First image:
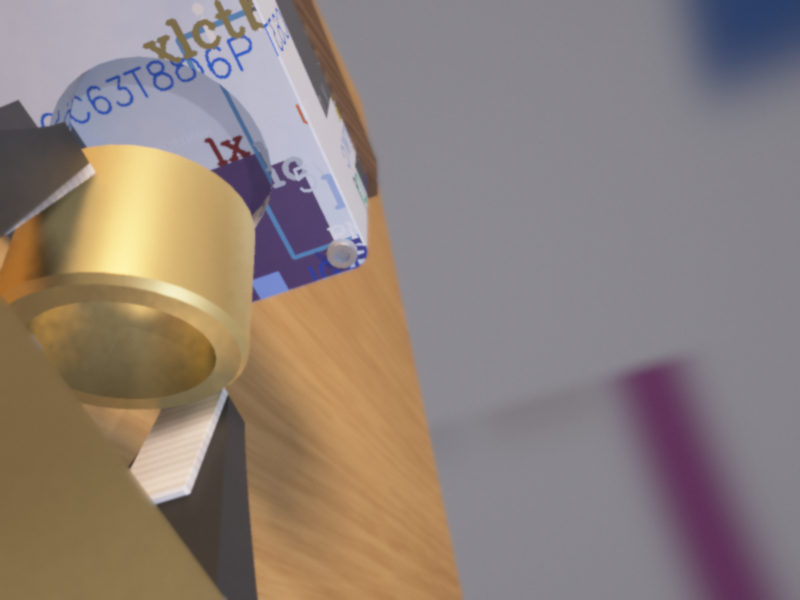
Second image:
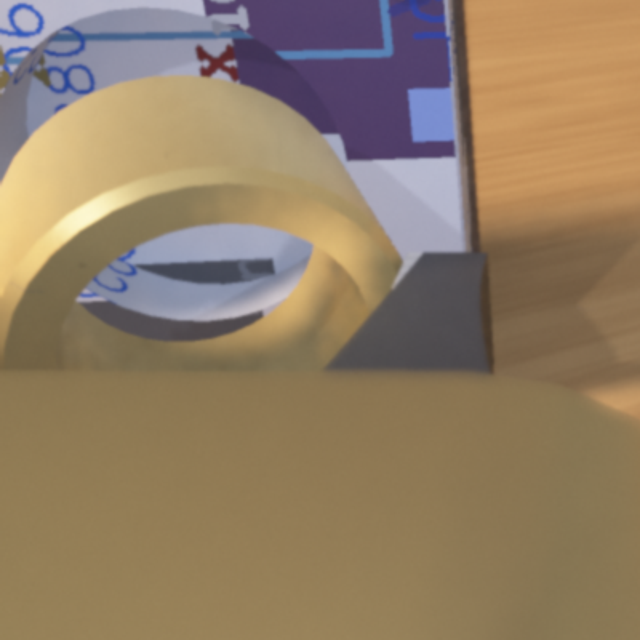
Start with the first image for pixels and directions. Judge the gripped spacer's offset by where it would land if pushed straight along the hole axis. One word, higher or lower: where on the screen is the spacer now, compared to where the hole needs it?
lower
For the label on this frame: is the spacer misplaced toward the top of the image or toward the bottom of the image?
Bottom
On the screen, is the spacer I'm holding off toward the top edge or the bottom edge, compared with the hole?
bottom
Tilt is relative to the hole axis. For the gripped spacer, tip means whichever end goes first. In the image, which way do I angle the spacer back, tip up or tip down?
Tip down
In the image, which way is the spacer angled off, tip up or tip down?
Tip up
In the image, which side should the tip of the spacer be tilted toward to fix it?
Right
